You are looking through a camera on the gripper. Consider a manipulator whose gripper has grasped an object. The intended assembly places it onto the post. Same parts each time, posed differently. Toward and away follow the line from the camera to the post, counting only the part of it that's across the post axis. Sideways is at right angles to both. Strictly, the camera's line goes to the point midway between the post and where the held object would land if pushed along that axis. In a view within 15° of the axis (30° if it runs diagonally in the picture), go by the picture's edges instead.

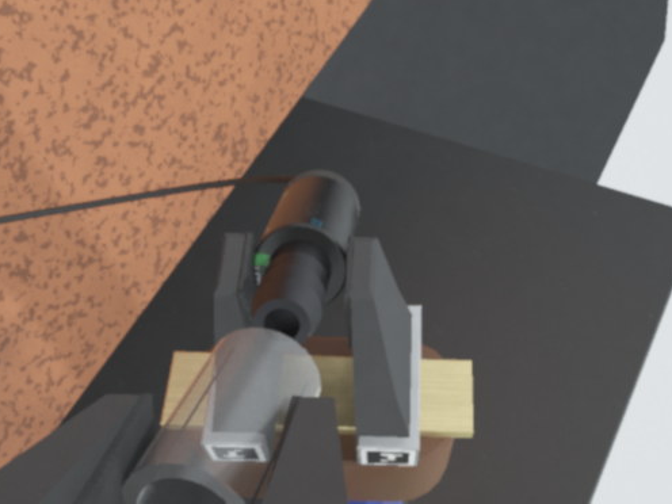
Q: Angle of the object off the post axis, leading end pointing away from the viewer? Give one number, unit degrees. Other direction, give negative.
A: -10

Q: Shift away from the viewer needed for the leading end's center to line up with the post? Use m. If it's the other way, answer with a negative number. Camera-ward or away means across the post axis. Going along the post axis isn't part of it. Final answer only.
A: -0.0002
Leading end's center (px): [265, 375]

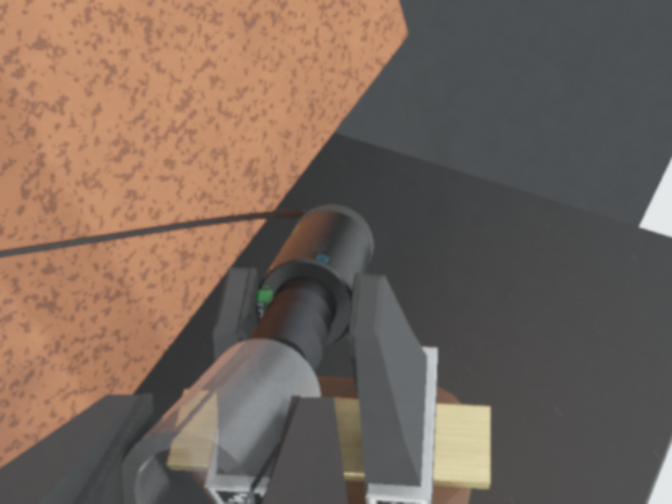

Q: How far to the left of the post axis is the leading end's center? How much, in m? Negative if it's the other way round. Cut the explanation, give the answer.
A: 0.0000

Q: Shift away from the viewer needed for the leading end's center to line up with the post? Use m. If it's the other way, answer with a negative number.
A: 0.0000
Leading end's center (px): [266, 391]

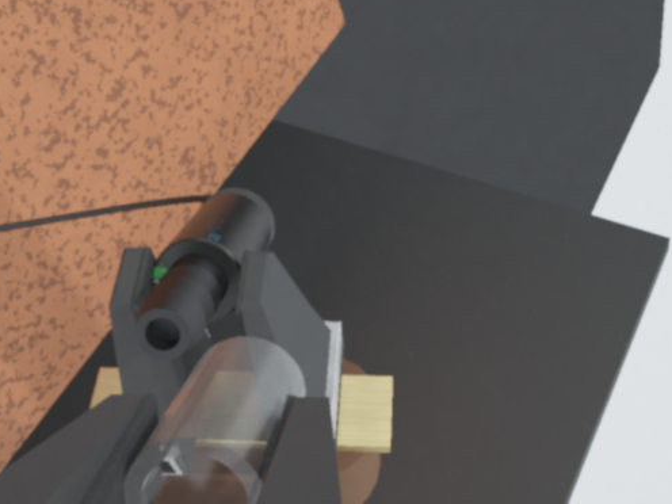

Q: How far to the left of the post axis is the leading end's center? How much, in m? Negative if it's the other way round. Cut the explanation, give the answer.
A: -0.0189

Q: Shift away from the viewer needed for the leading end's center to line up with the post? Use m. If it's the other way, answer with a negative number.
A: 0.0108
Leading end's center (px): [249, 388]

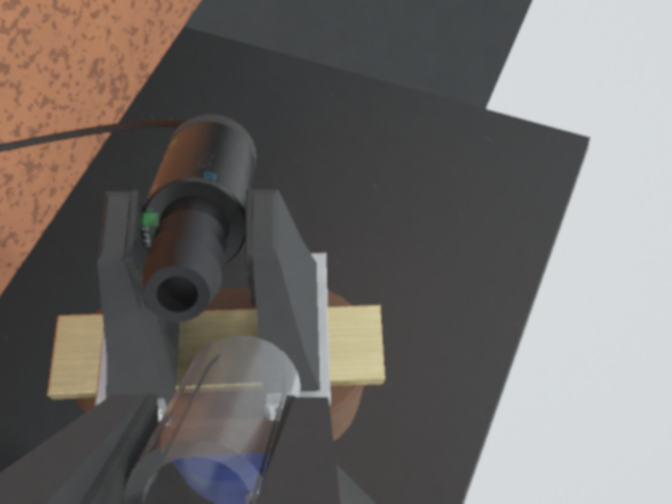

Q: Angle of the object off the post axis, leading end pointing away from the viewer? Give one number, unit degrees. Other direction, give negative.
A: 5

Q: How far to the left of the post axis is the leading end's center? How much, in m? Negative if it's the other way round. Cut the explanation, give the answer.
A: -0.0137

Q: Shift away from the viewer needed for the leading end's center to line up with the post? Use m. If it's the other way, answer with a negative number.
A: -0.0114
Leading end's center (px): [243, 387]

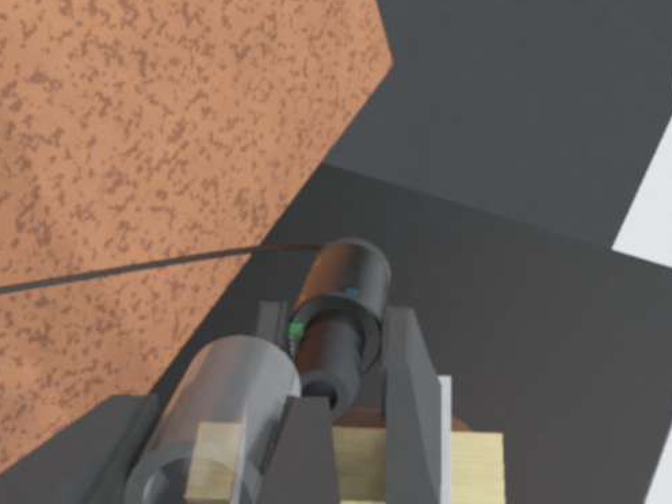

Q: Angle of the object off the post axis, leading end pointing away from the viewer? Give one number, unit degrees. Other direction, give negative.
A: -2

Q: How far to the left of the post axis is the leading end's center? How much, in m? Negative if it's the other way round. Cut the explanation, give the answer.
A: 0.0136

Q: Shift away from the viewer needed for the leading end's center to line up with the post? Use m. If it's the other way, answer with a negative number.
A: 0.0041
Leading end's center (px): [243, 387]
